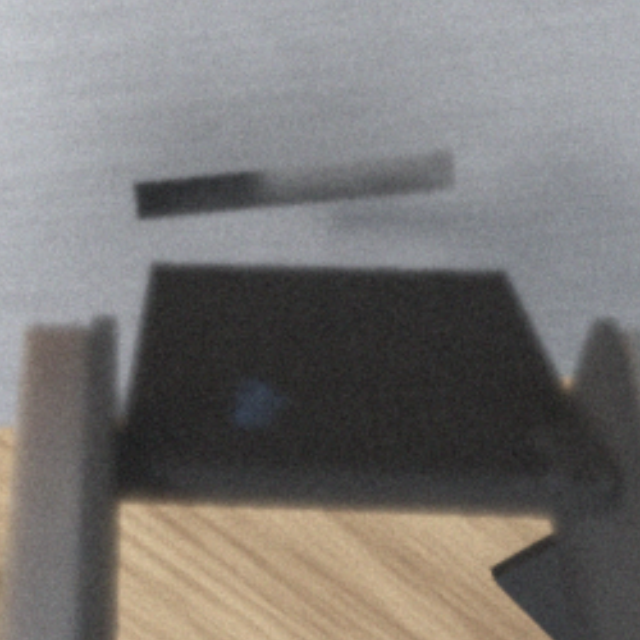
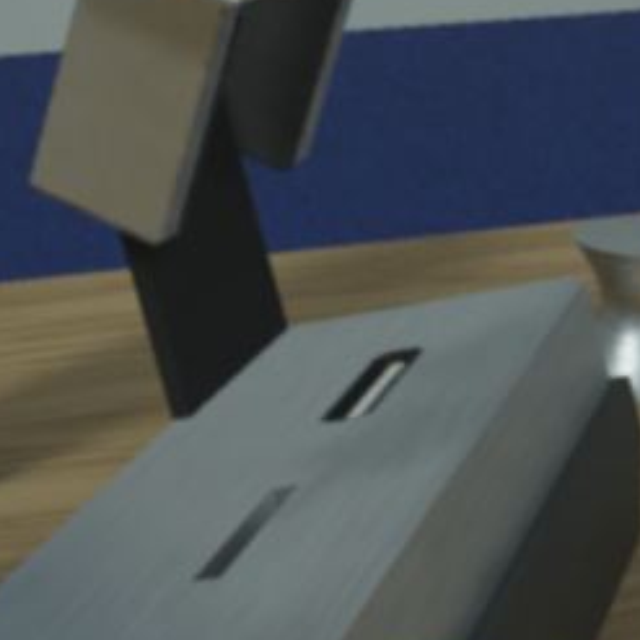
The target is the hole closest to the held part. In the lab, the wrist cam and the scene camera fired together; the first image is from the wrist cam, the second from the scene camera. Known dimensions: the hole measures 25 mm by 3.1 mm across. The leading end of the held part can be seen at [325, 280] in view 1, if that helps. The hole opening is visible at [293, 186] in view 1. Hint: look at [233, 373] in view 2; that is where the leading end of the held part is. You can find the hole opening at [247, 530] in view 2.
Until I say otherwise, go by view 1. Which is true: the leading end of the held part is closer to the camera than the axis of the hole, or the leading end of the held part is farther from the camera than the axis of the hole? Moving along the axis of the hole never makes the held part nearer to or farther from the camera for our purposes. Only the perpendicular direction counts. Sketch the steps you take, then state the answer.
View 1: leading end at [325, 280], hole at [293, 186]
View 2: leading end at [233, 373], hole at [247, 530]
Let g be the gap along the axis, d the offset away from view 1's camera, and s the offset to the right in view 1
s ≈ 0.2 mm
In view 1 it looks 6.8 mm out along the axis: 0.27 g + 0.96 d = 6.8
In view 2 it looks 15.1 mm out along the axis: 0.96 g - 0.06 d + 0.28 s = 15.1
Solving: g = 15.8 mm, d = 2.6 mm
Final answer: farther

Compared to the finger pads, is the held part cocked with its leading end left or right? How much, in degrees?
3 deg right

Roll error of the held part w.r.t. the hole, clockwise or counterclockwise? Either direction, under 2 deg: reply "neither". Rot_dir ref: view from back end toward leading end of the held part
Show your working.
Across its leading end, its midline runs from [151, 276] to [503, 284]
Matched to the hole, that would run from [152, 293] to [503, 266]
So it's rolled about 6° clockwise
Final answer: clockwise

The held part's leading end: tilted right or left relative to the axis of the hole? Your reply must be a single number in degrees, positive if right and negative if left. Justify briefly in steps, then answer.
Leading end at [325, 280]
30 mm back along its center line: [356, 475]
If it were straight, that would be at [386, 471]
The difference has a component of 30.0 px left
At about 20.28 px/mm, that's 30.0 / 20.28 = 1.5 mm
Its back end leans asin(1.5 / 30) = 3° that way, so its leading end points right
Final answer: 3
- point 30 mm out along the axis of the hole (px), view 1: [333, 315]
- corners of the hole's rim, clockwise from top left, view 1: [132, 182], [453, 150], [455, 189], [137, 220]
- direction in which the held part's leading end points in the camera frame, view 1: [0.09, -0.26, 0.96]
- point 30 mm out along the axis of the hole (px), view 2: [171, 243]
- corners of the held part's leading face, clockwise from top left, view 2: [172, 421], [271, 331], [289, 329], [191, 418]
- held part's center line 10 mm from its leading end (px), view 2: [206, 278]
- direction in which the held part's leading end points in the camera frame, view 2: [0.26, 0.96, 0.09]
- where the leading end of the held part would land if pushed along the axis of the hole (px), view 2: [273, 524]
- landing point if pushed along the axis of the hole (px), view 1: [305, 216]
